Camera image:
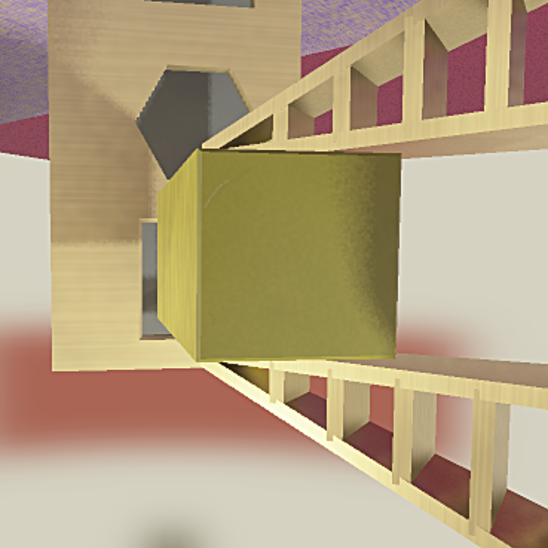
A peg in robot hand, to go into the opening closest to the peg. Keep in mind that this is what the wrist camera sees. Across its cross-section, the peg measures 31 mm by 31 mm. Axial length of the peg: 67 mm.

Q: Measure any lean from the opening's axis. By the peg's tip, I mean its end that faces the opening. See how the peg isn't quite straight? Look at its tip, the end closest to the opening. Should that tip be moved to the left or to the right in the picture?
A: Left

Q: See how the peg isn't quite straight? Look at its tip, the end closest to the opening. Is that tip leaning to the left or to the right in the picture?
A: Right

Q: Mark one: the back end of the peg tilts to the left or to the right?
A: left

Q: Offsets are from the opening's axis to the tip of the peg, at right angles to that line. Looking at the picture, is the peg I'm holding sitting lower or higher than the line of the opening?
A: higher

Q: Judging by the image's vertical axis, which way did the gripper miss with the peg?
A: Up

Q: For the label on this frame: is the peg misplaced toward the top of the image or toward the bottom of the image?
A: Top

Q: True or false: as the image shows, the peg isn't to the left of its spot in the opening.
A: False
